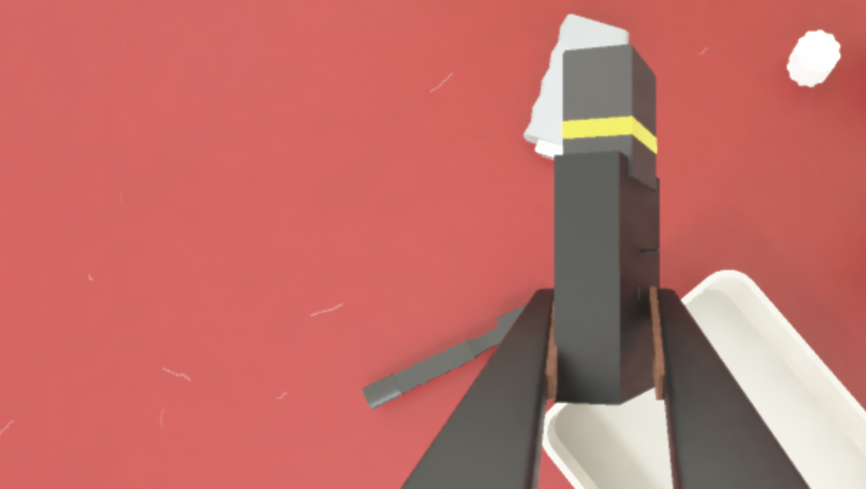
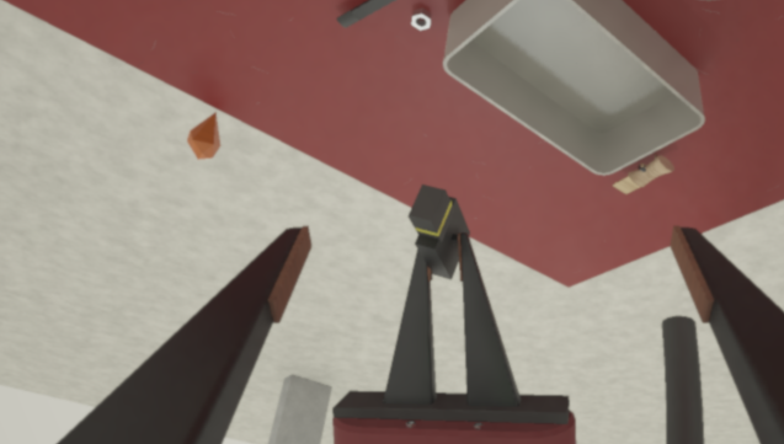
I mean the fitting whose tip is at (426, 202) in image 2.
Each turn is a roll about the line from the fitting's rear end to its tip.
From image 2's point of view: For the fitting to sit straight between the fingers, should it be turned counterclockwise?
Yes

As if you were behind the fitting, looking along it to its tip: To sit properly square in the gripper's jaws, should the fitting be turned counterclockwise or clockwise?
Clockwise

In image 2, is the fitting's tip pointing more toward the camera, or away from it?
Toward
